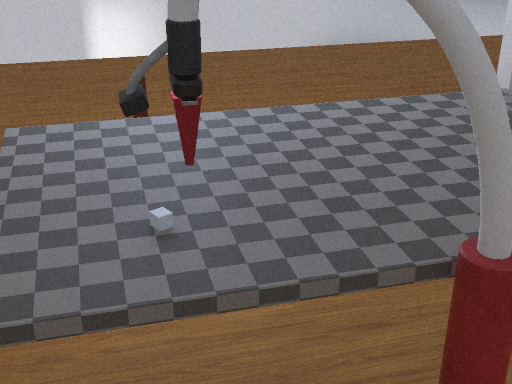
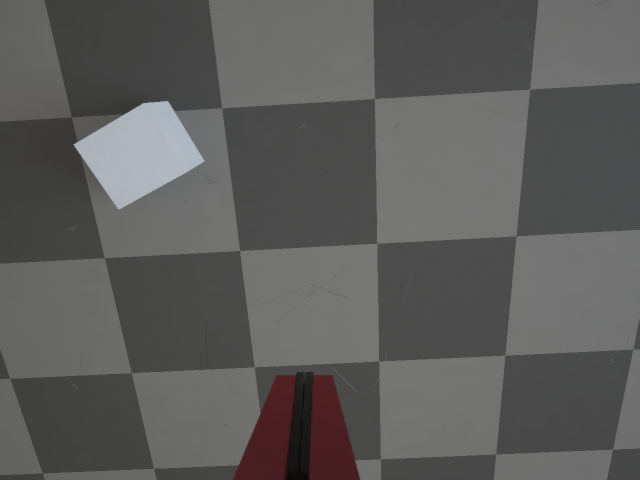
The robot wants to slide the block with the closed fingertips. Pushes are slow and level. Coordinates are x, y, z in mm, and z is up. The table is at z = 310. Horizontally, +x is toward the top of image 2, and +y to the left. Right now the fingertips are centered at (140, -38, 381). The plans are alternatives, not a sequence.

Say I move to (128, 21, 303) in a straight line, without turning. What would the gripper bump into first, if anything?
The table

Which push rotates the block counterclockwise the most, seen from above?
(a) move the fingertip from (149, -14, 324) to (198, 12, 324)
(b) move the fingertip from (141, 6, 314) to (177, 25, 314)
(a)

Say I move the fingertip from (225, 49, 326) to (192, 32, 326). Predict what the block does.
It slides, and turns counterclockwise by about 30° (seen from above).

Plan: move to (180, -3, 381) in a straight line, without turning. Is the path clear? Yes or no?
Yes

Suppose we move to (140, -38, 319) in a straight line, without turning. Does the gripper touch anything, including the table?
No.

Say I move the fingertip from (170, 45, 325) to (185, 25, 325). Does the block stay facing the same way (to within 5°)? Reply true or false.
true
